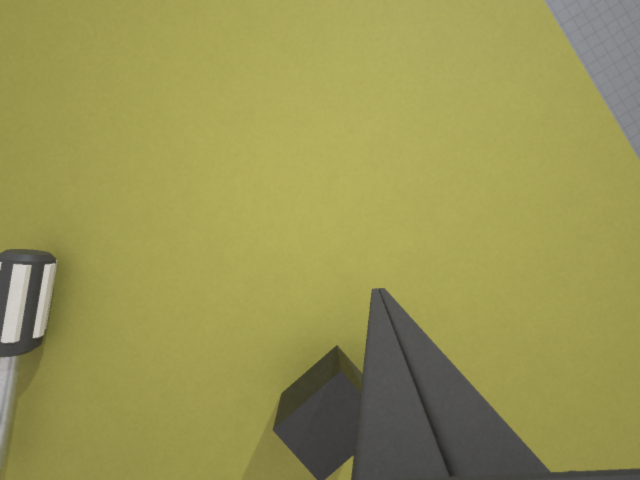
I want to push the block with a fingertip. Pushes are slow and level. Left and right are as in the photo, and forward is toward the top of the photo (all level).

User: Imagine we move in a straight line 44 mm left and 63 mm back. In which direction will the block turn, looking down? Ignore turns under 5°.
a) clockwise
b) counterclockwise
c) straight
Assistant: b
